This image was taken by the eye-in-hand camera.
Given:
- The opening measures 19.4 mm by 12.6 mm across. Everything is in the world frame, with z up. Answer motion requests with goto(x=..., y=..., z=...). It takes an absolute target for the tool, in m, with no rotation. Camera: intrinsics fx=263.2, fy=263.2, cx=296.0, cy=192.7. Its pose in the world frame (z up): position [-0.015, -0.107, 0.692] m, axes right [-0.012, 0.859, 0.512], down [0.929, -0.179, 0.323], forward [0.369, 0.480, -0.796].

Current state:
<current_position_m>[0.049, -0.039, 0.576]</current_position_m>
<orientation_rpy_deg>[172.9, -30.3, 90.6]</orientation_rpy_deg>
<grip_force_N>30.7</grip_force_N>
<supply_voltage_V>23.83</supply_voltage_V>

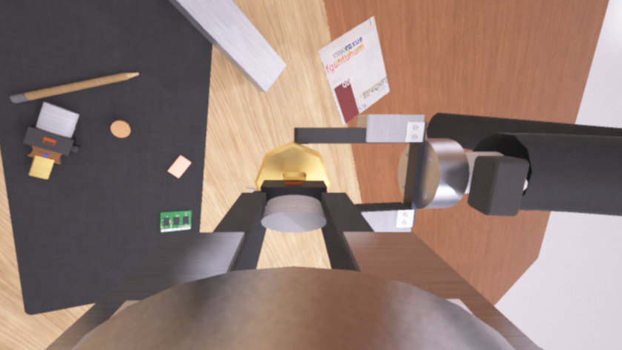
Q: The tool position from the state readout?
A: [0.049, -0.039, 0.576]
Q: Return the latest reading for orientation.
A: [172.9, -30.3, 90.6]
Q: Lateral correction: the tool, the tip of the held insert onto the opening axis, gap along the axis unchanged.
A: goto(x=0.049, y=-0.039, z=0.576)
